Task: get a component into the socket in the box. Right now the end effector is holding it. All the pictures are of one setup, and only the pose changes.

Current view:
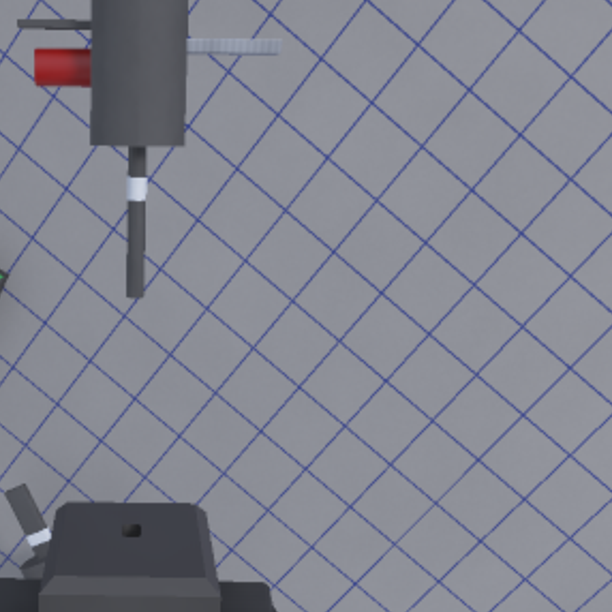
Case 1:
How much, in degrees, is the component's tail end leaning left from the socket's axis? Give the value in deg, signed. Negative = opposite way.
0
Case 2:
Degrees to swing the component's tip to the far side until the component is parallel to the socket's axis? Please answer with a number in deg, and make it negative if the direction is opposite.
0
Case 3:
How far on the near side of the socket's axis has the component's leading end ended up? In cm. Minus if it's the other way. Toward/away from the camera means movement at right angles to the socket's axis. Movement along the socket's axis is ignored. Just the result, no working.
0.0
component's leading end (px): (135, 295)

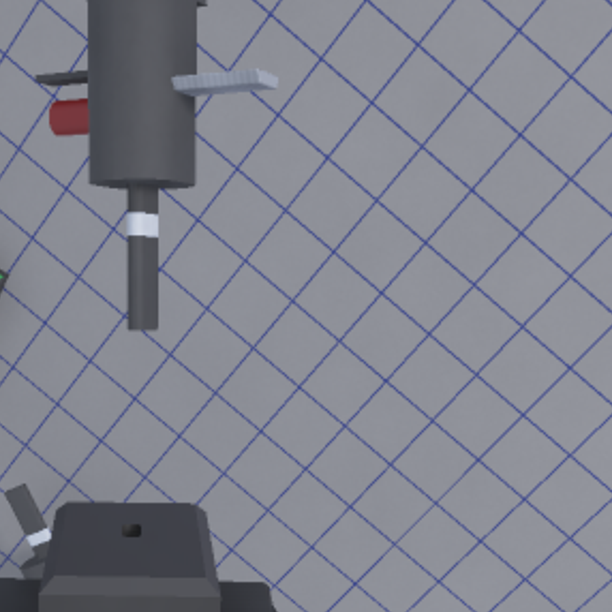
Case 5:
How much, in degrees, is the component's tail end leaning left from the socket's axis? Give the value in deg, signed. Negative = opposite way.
+1
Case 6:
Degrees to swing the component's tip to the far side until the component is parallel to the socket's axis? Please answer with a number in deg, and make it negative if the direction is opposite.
+8
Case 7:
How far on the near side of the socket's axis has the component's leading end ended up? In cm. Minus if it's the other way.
-0.1
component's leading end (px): (142, 330)

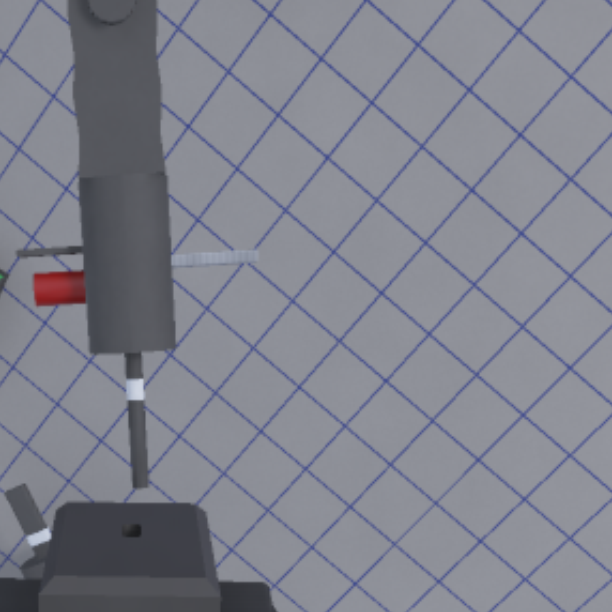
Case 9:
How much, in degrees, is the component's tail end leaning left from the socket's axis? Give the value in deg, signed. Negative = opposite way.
+4
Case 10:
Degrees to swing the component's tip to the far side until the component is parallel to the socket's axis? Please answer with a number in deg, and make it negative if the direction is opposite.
+8
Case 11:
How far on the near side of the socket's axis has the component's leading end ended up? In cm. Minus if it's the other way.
-0.1
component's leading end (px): (140, 485)

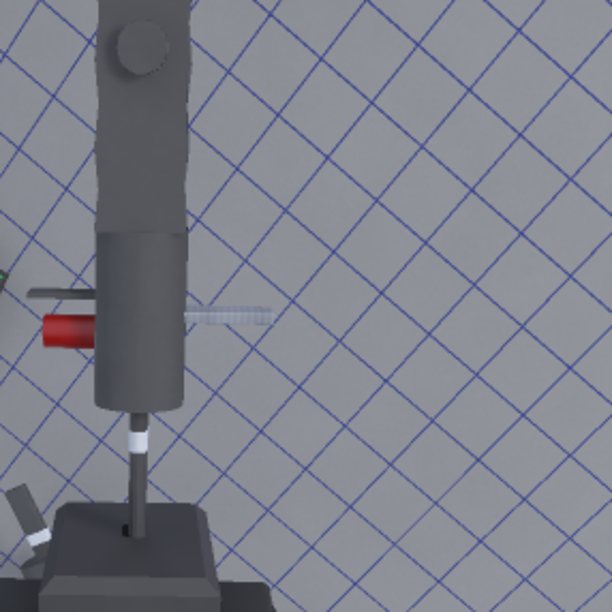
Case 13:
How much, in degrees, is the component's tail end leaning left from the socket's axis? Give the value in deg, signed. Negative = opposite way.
0
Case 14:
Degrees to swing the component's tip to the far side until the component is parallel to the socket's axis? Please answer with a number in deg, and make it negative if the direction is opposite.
0
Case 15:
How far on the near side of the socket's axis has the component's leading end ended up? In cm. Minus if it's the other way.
+0.1
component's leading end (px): (137, 531)

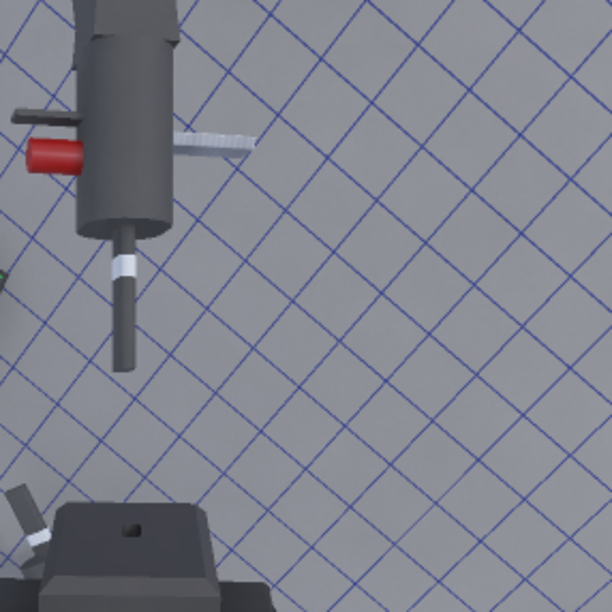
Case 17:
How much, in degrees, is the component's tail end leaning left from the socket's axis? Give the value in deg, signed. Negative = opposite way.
+1
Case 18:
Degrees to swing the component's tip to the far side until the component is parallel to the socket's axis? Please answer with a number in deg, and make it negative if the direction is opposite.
+15
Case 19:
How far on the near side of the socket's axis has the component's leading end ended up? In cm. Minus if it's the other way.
-0.1
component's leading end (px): (123, 370)

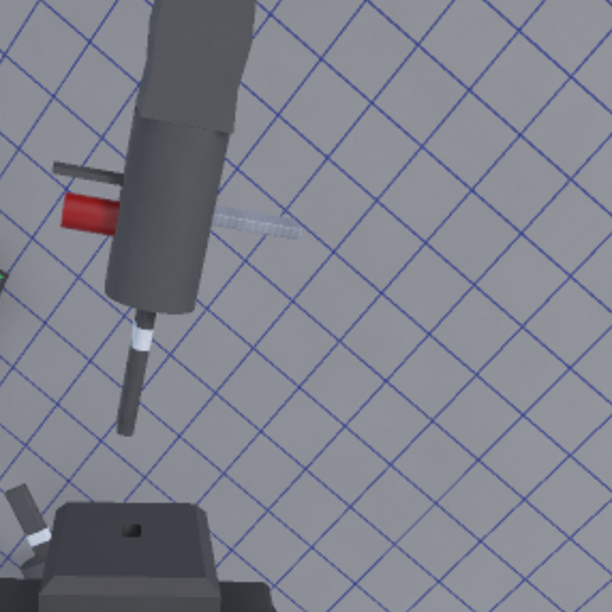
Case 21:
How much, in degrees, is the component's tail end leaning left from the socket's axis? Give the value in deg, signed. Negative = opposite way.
-9
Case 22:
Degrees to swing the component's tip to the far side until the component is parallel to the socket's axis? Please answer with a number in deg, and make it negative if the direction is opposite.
-6
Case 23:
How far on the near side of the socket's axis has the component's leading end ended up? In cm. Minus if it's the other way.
-0.1
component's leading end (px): (124, 428)

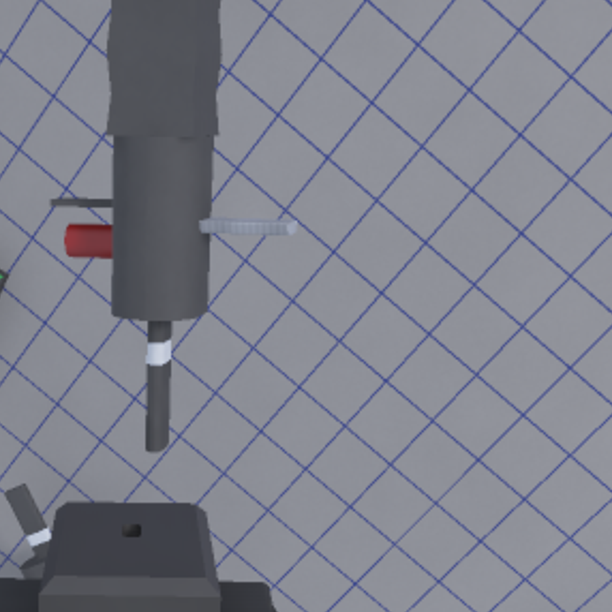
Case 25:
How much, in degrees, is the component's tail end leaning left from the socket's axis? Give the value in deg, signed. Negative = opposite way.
0
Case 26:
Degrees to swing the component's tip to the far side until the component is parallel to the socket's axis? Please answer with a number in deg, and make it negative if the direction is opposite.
0
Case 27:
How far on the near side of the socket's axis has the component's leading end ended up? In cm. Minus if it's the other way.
-0.2
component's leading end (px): (157, 447)

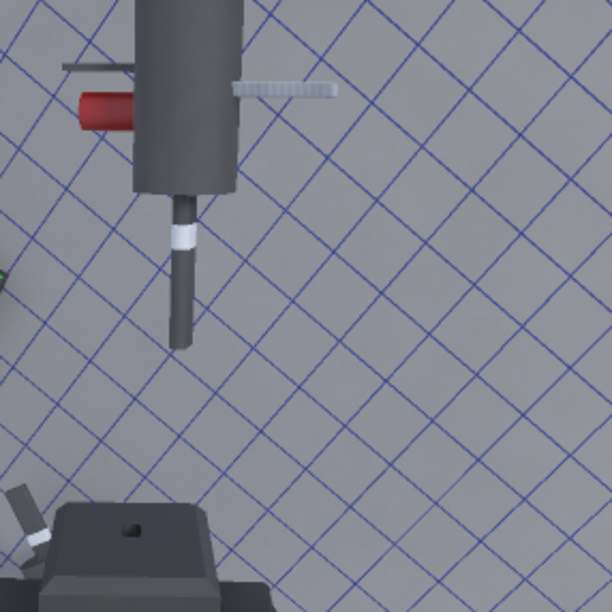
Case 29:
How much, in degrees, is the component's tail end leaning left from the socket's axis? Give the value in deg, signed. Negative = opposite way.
0
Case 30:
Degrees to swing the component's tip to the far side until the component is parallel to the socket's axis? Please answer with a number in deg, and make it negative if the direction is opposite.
0
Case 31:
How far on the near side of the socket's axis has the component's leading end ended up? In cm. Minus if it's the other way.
+0.7
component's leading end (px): (180, 346)
